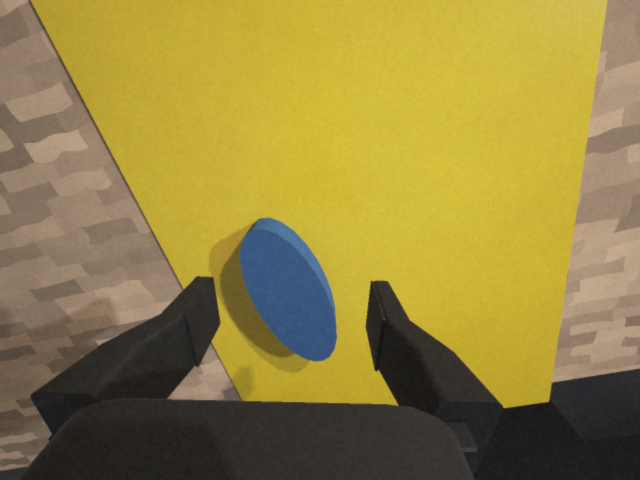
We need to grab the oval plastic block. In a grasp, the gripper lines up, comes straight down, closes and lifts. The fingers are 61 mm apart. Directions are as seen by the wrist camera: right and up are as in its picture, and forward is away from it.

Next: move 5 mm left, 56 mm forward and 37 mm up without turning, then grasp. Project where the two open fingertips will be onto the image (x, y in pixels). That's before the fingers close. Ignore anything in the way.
(244, 219) and (343, 222)

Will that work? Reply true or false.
false

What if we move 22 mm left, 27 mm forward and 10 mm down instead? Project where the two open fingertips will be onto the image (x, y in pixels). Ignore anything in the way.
(193, 308) and (314, 311)

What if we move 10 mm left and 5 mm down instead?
(193, 312) and (343, 315)
